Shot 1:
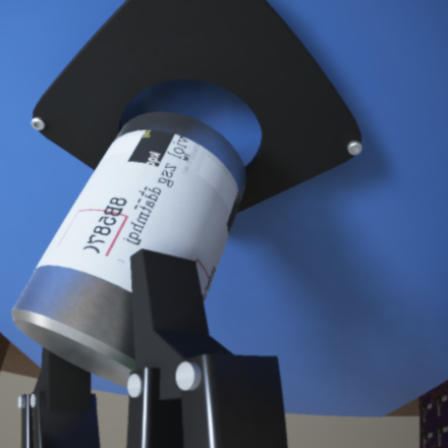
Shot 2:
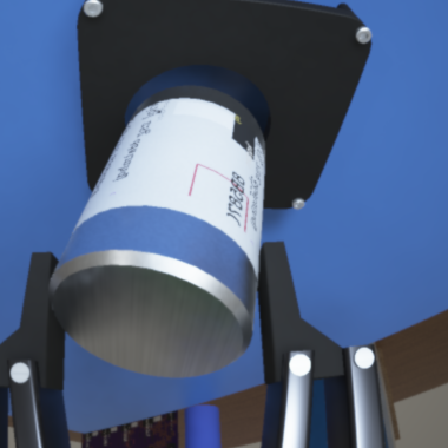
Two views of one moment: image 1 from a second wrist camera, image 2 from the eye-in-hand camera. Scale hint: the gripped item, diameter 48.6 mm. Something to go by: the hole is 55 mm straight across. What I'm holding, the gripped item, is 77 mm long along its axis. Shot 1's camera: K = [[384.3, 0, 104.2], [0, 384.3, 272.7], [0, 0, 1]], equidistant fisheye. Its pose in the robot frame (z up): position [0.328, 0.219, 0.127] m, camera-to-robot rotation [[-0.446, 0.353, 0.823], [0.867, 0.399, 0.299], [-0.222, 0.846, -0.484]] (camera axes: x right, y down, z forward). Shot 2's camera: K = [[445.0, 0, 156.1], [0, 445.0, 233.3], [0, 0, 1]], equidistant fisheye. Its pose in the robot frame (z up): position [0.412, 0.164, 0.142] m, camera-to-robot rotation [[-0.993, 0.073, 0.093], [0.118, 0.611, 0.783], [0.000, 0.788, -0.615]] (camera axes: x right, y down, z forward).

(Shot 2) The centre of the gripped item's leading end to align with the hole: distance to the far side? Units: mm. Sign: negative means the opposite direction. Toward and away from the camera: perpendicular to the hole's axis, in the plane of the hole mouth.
+2

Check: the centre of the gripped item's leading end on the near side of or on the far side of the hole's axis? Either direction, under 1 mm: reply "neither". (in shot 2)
Near side

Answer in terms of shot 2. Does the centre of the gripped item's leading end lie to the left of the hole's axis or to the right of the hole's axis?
Left

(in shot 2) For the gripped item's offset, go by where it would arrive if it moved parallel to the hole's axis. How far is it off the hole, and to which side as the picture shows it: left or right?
2 mm to the left

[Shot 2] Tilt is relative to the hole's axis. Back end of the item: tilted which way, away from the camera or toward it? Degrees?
Toward the camera, 8.9°

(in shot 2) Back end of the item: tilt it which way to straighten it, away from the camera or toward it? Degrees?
Away from the camera, 8.9°

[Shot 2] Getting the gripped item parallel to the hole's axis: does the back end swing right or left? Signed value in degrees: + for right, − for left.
+11.1
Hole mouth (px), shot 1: (189, 141)
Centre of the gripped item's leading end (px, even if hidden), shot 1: (181, 162)
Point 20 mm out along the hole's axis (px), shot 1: (185, 178)
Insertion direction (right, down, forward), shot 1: [0.22, -0.85, 0.48]
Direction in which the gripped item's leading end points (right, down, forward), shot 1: [0.43, -0.83, 0.35]
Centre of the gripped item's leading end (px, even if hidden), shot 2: (195, 145)
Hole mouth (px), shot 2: (198, 128)
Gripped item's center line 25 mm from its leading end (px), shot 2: (183, 189)
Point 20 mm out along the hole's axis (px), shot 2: (201, 165)
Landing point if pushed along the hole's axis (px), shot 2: (193, 125)
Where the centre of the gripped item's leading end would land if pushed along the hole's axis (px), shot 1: (184, 142)
